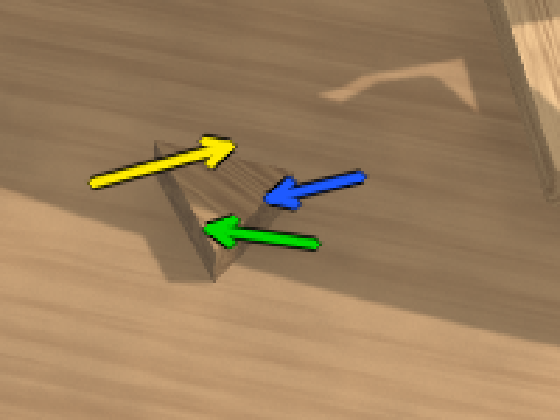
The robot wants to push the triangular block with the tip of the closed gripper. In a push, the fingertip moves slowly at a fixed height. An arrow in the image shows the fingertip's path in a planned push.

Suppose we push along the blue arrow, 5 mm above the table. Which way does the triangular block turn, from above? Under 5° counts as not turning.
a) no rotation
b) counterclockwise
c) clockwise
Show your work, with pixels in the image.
The push goes from (360, 176) to (270, 198).
In the image, it goes mostly left.
The center of mass is at (220, 203). Projected to the push's height, it's at (219, 211).
The push's line passes through the center of mass.
Pushing left, through the center of mass, slides it with almost no turn.
Answer: a
